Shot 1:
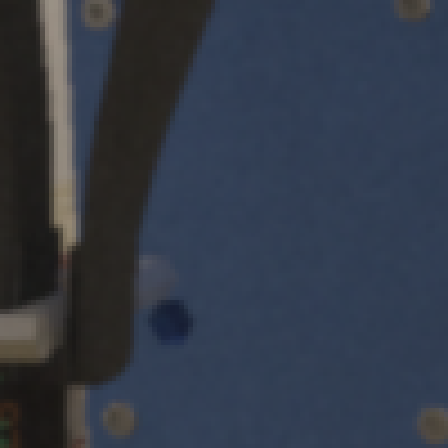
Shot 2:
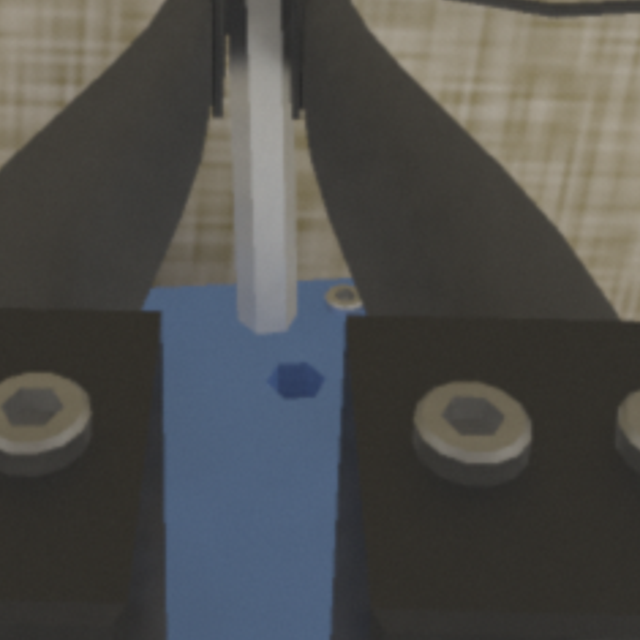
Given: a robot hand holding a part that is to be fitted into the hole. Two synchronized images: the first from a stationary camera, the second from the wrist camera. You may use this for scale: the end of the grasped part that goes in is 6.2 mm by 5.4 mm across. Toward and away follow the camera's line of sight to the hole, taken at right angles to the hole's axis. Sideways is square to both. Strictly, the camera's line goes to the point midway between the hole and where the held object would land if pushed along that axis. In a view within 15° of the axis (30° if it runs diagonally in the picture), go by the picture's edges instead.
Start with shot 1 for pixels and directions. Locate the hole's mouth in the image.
(170, 322)

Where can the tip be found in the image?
(157, 276)

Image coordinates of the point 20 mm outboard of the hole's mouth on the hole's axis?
(114, 345)

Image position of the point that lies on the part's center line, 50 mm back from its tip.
(17, 337)

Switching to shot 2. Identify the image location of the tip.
(267, 319)

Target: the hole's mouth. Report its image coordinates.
(296, 380)

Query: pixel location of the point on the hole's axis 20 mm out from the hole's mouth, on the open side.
(300, 231)

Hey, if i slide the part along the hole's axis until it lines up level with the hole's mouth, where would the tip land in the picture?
(265, 434)

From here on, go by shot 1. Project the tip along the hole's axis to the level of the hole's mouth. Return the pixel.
(198, 261)

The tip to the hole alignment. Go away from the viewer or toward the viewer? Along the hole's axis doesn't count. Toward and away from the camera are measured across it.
away

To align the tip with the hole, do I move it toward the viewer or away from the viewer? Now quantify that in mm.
away, 7.1 mm

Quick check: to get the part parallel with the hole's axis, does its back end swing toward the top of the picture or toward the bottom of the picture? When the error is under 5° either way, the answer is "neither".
neither

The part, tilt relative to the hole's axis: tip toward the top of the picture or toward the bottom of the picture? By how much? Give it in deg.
up, 1°

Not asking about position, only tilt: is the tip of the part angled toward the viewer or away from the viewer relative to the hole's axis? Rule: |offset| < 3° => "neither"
neither

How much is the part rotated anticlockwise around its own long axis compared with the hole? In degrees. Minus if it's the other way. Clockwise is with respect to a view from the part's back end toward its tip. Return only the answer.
2
